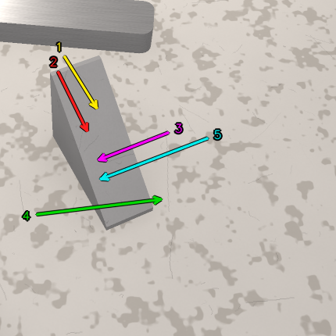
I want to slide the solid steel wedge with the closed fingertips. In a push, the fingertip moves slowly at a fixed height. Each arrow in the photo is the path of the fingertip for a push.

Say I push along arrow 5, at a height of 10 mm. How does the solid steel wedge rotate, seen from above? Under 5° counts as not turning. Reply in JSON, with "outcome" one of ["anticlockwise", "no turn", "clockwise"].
{"outcome": "clockwise"}
